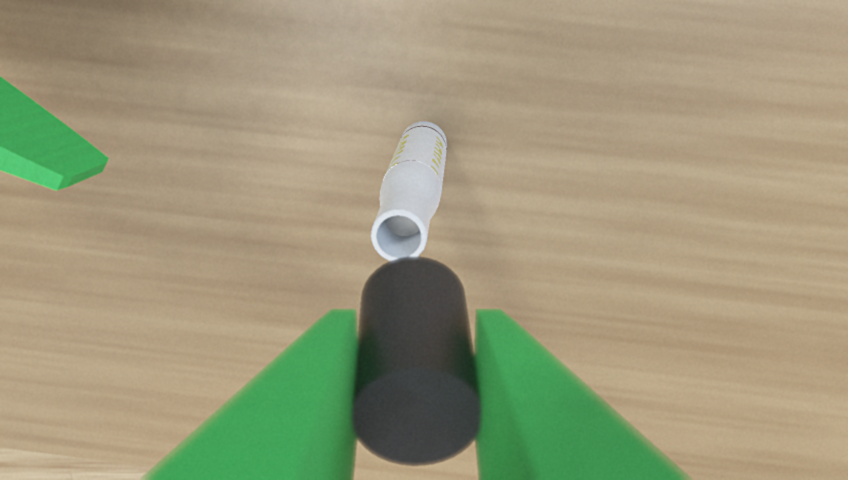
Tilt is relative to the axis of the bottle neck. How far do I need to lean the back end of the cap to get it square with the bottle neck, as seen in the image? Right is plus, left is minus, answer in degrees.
-7°
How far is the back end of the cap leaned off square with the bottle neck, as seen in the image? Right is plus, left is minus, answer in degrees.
7°
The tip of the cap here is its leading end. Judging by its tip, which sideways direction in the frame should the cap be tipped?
Right
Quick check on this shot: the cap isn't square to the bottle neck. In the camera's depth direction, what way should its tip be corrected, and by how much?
Away from the camera, 8°
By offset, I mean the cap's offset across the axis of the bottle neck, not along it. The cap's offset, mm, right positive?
5 mm
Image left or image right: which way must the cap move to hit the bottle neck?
Image left
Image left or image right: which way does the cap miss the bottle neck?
Image right
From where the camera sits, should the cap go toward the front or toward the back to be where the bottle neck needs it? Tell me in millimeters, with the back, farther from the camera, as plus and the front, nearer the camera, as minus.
+5 mm
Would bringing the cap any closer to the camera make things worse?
Yes
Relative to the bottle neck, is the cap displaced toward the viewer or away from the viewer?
Toward the viewer
